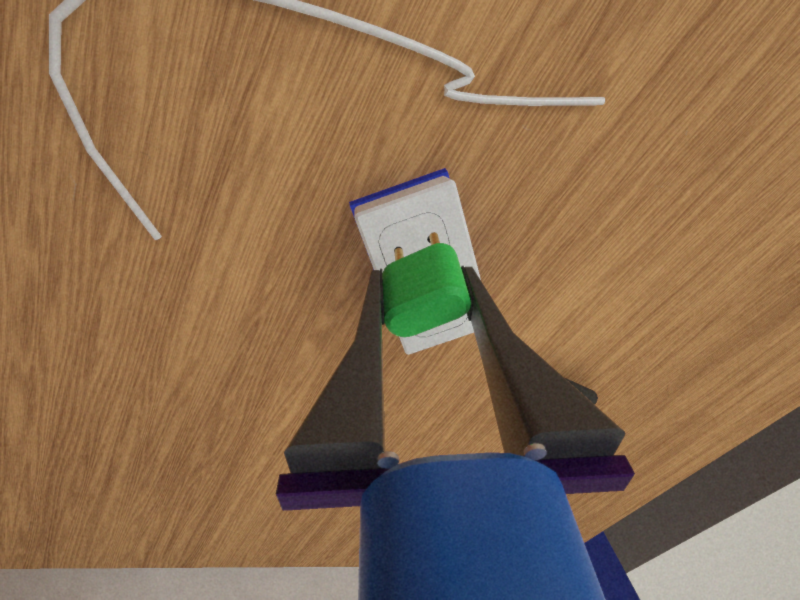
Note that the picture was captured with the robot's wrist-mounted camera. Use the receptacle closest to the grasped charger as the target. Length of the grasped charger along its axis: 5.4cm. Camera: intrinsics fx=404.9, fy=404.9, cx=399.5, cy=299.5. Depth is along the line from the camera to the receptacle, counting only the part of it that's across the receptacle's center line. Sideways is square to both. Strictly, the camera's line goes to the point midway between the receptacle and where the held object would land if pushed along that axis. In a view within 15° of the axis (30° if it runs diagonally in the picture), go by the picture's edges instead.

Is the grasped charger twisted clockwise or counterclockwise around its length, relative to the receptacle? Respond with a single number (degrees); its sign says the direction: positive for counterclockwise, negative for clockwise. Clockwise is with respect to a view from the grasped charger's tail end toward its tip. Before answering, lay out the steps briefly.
Across its tip, its midline runs from [395, 252] to [437, 233]
Matched to the receptacle, that would run from [393, 249] to [438, 236]
So it's rolled about 9° counterclockwise
Answer: 9
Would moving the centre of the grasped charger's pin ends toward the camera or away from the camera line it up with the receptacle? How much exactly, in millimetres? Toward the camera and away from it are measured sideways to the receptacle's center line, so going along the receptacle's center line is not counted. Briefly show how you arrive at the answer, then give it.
Tip at [416, 243], receptacle at [414, 244]
Gap along the axis ≈ 19.0 mm
Pushed straight in, it lands at [411, 234]
Its miss has a component of 11.1 px toward the camera
Scale that way ≈ 1.79 px/mm
Offset = 11.1 / 1.79 = 6.2 mm
Answer: 6.2 mm away
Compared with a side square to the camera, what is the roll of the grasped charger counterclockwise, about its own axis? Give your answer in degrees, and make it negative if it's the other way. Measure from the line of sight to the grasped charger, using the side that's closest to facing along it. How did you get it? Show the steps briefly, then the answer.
Across its tip, its midline runs from [395, 252] to [437, 233]
Square to the camera, that would run from [392, 247] to [439, 239]
So it's rolled about 17° counterclockwise
Answer: 17
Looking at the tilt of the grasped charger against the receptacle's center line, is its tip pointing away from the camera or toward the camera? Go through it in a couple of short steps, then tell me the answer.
Tip at [416, 243]
50 mm back along its center line: [426, 310]
If it were straight, that would be at [434, 276]
The difference has a component of 28.9 px away from the camera
At about 2.35 px/mm, that's 28.9 / 2.35 = 12.3 mm
Its tail end leans asin(12.3 / 50) = 14° that way, so its tip points toward the camera
Answer: toward
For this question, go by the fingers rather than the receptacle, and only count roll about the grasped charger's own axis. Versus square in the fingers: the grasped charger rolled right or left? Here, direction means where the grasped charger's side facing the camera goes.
left
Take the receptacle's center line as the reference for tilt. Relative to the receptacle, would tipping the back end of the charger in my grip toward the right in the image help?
Yes
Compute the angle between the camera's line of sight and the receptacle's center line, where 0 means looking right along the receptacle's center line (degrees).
17
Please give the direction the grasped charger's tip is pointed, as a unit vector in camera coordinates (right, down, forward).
[-0.06, -0.64, 0.76]
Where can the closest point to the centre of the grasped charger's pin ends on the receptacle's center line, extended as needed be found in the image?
[420, 254]
